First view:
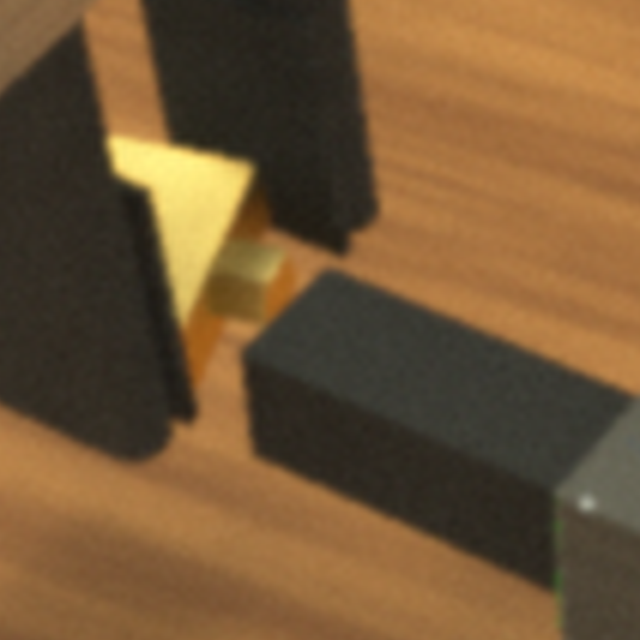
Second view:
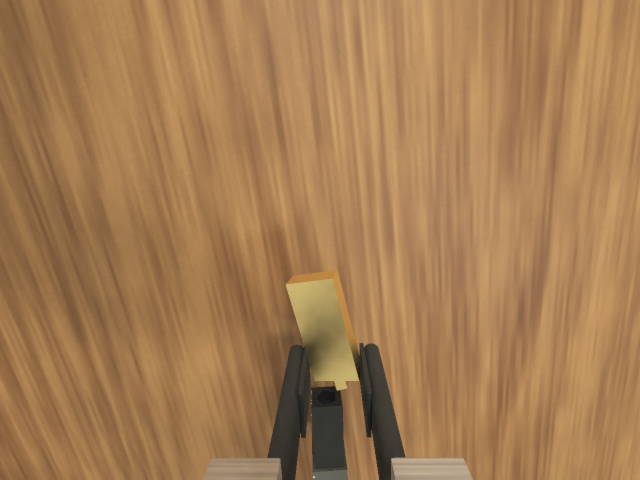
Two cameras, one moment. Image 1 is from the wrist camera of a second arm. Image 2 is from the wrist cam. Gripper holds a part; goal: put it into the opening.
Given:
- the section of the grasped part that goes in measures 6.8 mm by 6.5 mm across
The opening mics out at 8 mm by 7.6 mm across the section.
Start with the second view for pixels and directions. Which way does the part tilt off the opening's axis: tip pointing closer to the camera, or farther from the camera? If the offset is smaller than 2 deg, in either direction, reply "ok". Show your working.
Tip at [341, 384]
30 mm back along its center line: [323, 319]
If it were straight, that would be at [339, 317]
The difference has a component of 0.6 px farther from the camera
At about 1.35 px/mm, that's 0.6 / 1.35 = 0.4 mm
Its rear end leans asin(0.4 / 30) = 1° that way, so its tip points closer to the camera
Answer: ok
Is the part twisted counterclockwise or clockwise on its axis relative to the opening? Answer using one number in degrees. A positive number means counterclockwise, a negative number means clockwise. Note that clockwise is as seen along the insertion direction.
-19
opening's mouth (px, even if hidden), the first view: [286, 358]
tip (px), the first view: [281, 291]
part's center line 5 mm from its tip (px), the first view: [226, 279]
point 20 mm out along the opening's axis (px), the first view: [93, 274]
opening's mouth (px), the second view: [326, 396]
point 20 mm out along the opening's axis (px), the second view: [324, 353]
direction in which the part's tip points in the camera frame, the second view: [0.25, 0.94, 0.24]
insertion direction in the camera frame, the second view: [0.04, 0.96, 0.26]
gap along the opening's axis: 5.2 mm
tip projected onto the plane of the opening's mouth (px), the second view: [341, 395]
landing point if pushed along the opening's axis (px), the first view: [331, 312]
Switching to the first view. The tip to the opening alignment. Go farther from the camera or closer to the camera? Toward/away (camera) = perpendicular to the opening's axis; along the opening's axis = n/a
closer
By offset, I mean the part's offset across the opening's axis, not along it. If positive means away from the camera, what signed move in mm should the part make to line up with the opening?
-4.0 mm
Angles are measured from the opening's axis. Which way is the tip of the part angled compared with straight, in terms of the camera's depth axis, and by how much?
Away from the camera, 6°
